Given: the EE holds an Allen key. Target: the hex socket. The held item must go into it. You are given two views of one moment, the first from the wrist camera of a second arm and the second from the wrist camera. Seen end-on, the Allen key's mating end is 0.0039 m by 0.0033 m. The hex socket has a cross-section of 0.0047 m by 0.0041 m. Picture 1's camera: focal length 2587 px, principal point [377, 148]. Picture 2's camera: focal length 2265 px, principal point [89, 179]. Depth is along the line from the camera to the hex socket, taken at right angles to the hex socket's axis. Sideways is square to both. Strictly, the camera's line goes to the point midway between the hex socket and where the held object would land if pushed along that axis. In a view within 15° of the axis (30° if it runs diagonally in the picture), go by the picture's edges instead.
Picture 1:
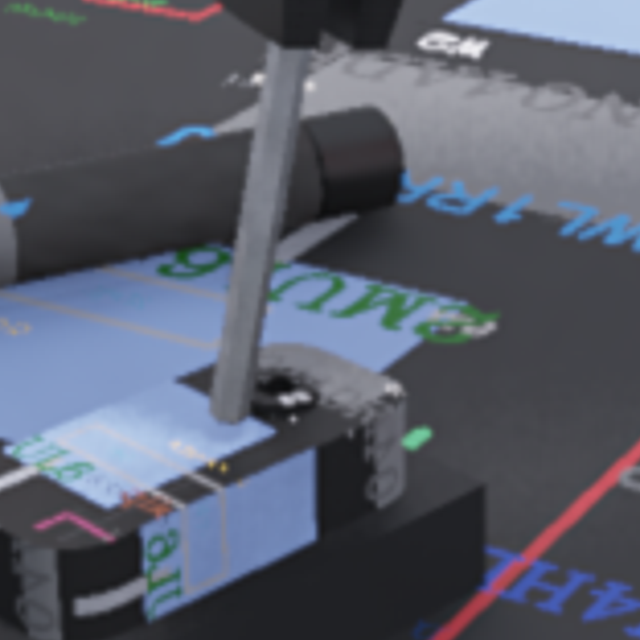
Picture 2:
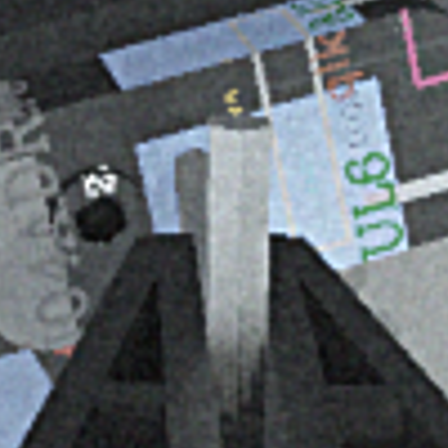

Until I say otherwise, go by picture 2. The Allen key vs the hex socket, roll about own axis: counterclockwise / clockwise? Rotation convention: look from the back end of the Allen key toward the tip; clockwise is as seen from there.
Clockwise
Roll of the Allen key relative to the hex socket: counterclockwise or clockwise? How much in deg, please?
Clockwise, 13°
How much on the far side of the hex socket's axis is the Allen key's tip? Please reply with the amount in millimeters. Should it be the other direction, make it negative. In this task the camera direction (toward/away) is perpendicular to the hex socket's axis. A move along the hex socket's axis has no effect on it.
0.0
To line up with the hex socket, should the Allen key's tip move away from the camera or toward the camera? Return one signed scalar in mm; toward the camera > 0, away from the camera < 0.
0.0
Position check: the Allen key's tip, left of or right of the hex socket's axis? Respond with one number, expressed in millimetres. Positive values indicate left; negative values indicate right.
-8.8
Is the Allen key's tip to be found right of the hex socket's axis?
Yes
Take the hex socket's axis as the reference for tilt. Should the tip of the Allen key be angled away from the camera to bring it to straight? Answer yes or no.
no
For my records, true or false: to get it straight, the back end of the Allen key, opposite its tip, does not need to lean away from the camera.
False
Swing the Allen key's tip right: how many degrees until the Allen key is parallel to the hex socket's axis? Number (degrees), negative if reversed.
-8
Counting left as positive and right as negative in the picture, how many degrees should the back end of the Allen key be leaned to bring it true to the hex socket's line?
-8°
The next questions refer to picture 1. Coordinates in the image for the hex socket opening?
[277, 385]
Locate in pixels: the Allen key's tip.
[227, 417]
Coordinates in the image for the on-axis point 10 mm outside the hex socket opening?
[274, 291]
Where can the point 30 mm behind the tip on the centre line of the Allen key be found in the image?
[278, 119]
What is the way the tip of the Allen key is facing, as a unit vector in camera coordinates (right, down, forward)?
[-0.17, 0.93, 0.31]
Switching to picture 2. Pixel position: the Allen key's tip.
[195, 167]
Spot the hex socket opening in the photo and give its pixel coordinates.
[100, 220]
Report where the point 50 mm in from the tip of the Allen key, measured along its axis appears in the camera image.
[227, 408]
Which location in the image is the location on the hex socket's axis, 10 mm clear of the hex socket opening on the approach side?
[124, 266]
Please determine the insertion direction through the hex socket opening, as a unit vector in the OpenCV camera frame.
[-0.18, -0.34, 0.92]
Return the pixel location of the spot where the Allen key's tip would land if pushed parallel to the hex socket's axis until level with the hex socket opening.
[193, 165]
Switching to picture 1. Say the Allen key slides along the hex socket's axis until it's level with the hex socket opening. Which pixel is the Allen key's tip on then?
[227, 422]
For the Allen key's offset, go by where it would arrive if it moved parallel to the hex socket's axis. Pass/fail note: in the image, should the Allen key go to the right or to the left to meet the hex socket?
To the right
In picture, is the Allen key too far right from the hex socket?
No
